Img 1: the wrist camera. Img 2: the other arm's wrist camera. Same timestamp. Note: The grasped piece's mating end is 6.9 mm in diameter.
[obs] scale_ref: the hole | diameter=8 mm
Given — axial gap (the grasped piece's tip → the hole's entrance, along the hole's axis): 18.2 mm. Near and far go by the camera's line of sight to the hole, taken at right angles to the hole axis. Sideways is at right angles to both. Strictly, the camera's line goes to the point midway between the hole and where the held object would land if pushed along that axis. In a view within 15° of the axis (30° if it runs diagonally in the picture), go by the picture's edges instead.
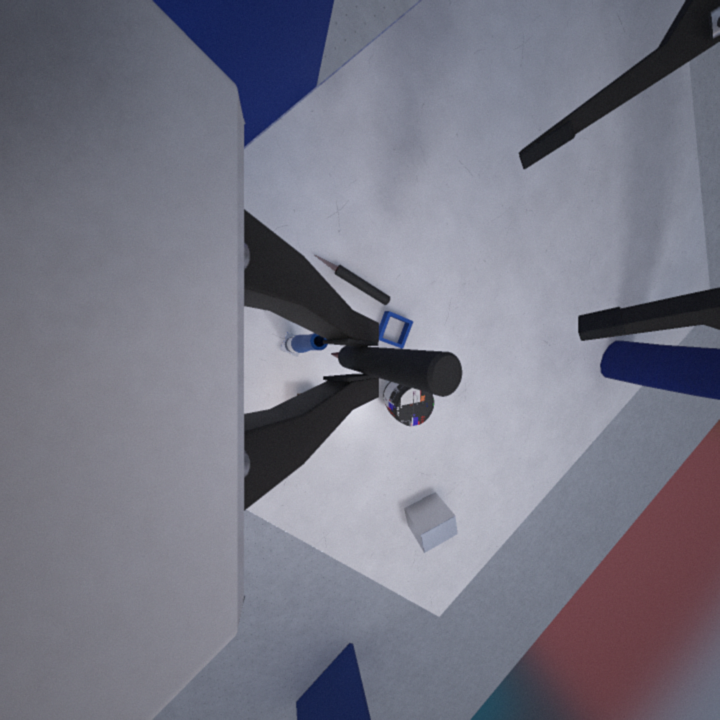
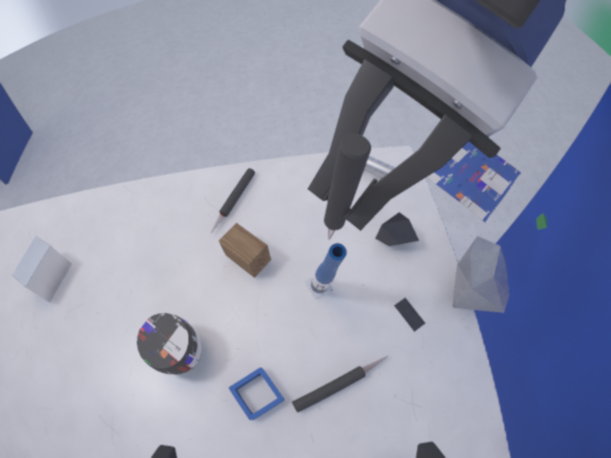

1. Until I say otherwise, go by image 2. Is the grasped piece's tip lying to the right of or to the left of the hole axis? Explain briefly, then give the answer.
Tip at (329, 238), hole at (337, 251)
Gap along the axis ≈ 18.2 mm
Pushed straight in, it lands at (325, 247)
Its miss has a component of 13.0 px to the left
Scale that way ≈ 1.45 px/mm
Offset = 13.0 / 1.45 = 9.0 mm
Answer: left
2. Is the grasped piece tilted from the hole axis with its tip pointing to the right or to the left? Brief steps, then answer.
Tip at (329, 238)
50 mm back along its center line: (339, 203)
If it were straight, that would be at (342, 205)
The difference has a component of 4.2 px to the left
At about 2.0 px/mm, that's 4.2 / 2.0 = 2.1 mm
Its rear end leans asin(2.1 / 50) = 2° that way, so its tip points to the right
Answer: right
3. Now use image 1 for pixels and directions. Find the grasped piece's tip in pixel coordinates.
(331, 353)
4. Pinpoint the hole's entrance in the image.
(319, 341)
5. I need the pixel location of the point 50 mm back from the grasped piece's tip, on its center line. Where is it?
(366, 360)
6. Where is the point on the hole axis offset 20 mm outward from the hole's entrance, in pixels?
(327, 340)
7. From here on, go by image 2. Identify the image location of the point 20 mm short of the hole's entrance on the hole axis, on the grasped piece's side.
(343, 242)
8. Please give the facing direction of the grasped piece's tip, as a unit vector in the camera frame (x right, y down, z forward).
[-0.06, 0.38, 0.92]
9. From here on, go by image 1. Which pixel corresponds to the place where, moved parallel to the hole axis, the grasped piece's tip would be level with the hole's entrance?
(323, 353)
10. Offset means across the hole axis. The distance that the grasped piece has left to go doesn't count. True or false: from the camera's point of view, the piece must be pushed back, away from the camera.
False
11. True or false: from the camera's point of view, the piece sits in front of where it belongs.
False
